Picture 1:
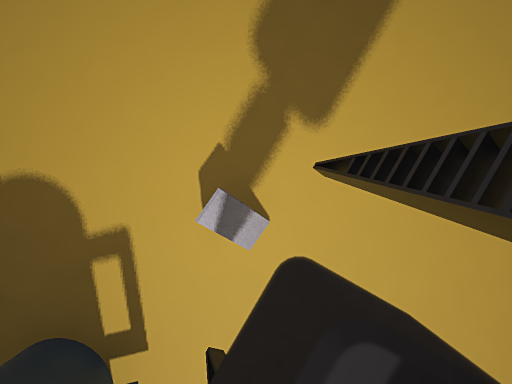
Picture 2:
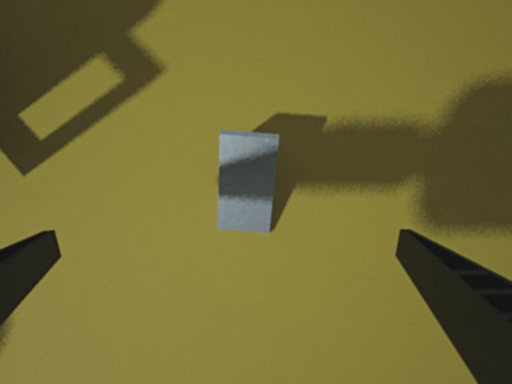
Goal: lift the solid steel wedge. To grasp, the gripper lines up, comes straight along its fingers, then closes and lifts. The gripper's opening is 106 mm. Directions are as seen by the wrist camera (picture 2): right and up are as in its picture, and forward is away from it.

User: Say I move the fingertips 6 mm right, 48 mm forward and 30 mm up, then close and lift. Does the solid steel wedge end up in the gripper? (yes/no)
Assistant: yes
